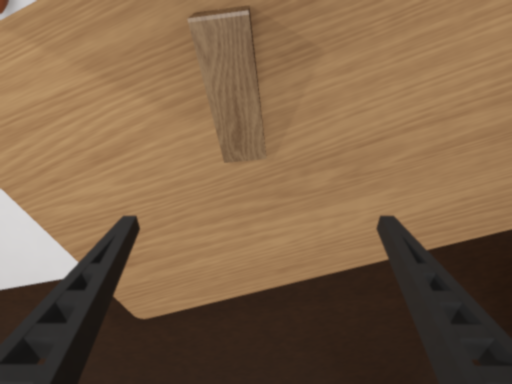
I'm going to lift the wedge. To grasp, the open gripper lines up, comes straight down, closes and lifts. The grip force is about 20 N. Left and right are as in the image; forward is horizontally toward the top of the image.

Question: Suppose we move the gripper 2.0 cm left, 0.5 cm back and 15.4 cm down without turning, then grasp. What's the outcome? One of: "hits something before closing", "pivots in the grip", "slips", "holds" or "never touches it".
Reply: holds

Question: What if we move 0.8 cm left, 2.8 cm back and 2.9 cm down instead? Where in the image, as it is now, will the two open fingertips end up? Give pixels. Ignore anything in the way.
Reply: [156, 227] and [320, 227]

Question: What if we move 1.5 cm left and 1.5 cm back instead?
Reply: [99, 260] and [316, 260]

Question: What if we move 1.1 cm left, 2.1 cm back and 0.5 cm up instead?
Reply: [109, 287] and [329, 287]

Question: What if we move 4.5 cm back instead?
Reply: [165, 318] and [349, 318]

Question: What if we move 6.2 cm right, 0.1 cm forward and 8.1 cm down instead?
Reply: [319, 107] and [457, 107]

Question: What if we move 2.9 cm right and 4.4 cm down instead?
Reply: [248, 146] and [419, 145]
